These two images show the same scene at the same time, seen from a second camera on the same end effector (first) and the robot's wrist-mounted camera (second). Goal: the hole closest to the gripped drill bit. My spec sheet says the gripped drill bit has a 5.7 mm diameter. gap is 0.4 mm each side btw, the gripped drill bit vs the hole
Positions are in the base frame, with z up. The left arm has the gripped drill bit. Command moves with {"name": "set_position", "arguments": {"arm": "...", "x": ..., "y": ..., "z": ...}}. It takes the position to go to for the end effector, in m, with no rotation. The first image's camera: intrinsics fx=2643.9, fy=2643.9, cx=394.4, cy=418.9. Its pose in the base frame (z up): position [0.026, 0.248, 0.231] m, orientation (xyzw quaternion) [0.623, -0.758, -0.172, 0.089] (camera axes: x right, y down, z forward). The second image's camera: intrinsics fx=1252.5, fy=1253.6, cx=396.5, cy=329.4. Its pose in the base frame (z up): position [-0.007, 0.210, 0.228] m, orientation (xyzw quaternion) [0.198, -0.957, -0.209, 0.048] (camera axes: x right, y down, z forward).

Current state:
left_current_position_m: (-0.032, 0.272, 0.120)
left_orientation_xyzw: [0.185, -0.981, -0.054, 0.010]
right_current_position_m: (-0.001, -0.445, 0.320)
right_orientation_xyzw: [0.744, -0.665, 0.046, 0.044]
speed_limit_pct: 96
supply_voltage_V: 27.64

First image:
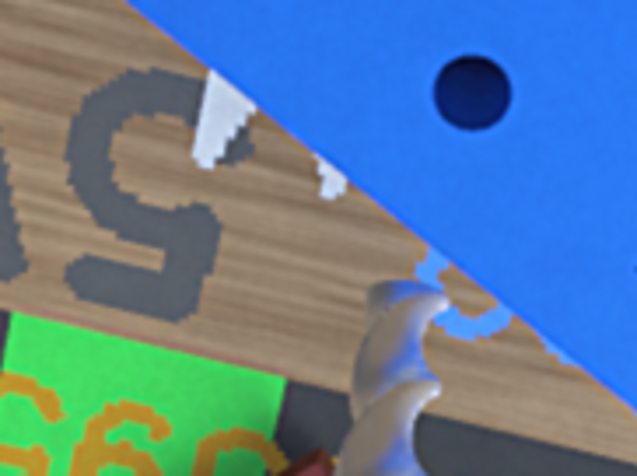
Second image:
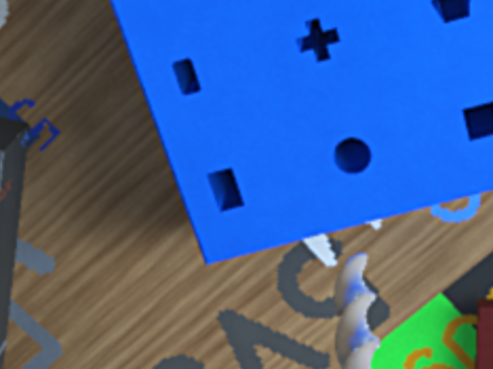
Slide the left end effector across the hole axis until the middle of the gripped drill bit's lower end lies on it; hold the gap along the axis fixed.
{"name": "set_position", "arguments": {"arm": "left", "x": -0.030, "y": 0.269, "z": 0.120}}
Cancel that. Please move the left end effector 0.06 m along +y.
{"name": "set_position", "arguments": {"arm": "left", "x": -0.032, "y": 0.332, "z": 0.120}}
